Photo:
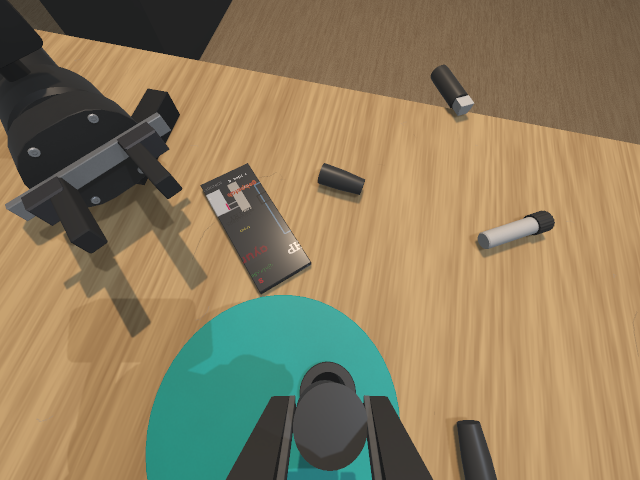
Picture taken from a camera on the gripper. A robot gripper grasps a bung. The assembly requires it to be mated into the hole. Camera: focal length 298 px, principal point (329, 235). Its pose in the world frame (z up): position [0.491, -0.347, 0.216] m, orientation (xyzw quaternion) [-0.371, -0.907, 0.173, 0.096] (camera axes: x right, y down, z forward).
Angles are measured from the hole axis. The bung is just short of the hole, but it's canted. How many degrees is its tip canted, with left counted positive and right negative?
+3°
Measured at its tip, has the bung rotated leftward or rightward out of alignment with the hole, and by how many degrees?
Leftward, 3°
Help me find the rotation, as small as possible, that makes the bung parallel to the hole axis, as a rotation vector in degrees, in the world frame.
[2, 2, 0]
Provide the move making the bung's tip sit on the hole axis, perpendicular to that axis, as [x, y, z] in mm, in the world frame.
[-3.0, 2.8, 0.0]
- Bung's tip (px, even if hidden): (320, 403)
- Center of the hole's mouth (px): (327, 392)
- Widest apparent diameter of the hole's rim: 42 px
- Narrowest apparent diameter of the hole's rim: 37 px
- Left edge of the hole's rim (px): (309, 392)
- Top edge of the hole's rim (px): (327, 371)
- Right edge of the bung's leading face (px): (339, 403)
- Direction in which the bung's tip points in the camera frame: [-0.10, 0.38, 0.92]
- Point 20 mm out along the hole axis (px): (329, 397)
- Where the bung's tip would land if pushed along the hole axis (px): (318, 392)
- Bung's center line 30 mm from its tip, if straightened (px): (322, 419)
